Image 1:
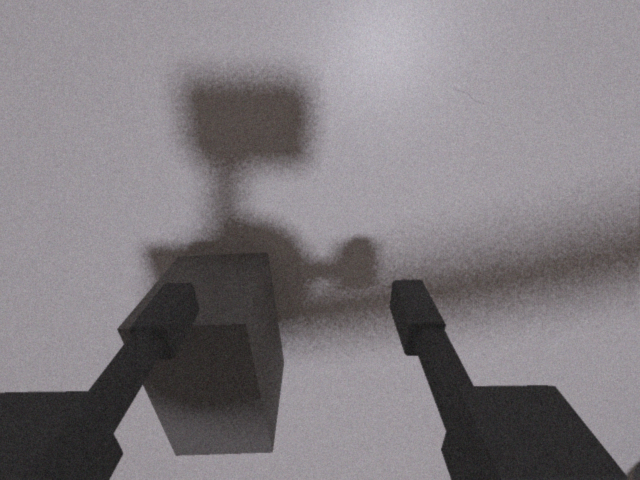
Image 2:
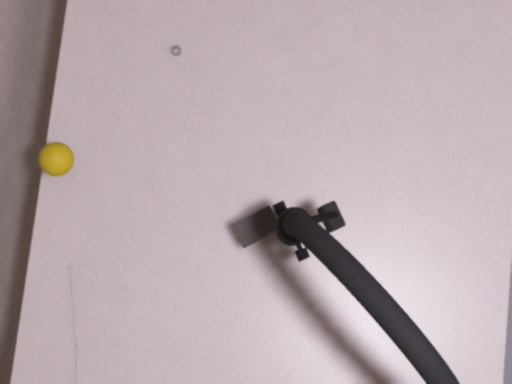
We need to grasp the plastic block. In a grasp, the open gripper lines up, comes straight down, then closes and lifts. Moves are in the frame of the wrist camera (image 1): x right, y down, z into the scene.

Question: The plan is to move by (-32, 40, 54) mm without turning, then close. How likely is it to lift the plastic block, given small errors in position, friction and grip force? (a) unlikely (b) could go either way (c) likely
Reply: c

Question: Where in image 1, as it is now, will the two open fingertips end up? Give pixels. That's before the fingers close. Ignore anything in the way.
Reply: (178, 353) and (306, 351)

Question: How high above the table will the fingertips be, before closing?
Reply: 20 mm

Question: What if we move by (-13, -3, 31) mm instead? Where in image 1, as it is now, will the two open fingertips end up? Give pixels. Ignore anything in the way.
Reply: (196, 278) and (345, 275)

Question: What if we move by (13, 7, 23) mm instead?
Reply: (249, 302) and (408, 300)
